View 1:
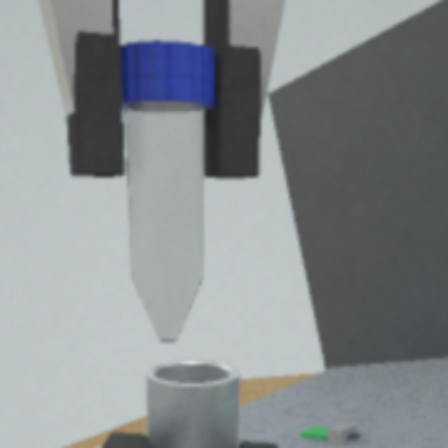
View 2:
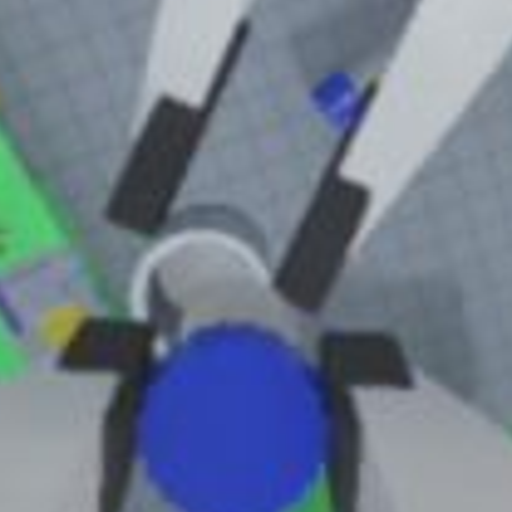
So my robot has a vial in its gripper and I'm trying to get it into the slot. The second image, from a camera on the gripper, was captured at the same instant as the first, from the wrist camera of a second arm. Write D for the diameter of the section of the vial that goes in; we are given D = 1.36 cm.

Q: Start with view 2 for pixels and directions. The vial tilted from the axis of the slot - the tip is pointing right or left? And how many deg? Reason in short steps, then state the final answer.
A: Tip at (239, 309)
50 mm back along its center line: (232, 434)
If it were straight, that would be at (232, 434)
The difference has a component of 0.0 px right
At about 11.35 px/mm, that's 0.0 / 11.35 = 0.0 mm
Its tail end leans asin(0.0 / 50) = 0° that way
Answer: 0°
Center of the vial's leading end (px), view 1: (168, 341)
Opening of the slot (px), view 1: (192, 371)
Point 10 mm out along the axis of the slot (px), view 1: (192, 322)
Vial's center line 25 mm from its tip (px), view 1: (166, 207)
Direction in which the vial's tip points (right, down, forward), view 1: [0.00, 0.95, 0.30]
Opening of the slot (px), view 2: (201, 299)
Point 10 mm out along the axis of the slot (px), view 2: (198, 316)
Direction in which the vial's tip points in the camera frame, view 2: [-0.01, -0.16, 0.99]
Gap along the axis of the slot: 6.9 mm
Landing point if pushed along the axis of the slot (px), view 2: (239, 298)
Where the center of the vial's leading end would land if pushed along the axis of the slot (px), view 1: (168, 374)
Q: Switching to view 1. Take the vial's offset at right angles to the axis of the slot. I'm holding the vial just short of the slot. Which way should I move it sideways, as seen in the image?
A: Right.
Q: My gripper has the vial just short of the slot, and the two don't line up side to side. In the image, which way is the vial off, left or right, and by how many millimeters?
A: Left, 4.7 mm
